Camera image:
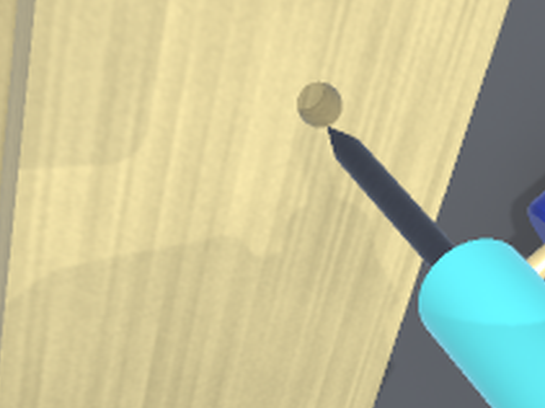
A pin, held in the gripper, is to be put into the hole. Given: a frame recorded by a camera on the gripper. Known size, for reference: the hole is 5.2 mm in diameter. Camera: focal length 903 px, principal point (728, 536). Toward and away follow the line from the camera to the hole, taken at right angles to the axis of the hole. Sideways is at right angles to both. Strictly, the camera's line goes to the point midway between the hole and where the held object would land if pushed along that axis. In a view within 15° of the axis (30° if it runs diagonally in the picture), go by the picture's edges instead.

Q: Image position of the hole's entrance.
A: (320, 105)
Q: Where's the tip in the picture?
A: (329, 128)
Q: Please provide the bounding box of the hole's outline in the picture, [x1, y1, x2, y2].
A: [297, 82, 342, 127]
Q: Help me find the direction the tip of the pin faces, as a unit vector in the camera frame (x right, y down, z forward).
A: [-0.61, -0.67, 0.41]
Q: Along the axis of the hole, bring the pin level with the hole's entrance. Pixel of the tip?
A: (305, 104)
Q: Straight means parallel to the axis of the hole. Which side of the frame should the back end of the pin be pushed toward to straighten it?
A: Right
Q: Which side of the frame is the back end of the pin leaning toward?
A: Left
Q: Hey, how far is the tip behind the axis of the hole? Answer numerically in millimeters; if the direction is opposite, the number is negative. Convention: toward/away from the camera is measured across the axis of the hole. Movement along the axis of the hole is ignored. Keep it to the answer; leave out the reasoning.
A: -1
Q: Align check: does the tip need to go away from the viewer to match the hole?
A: yes
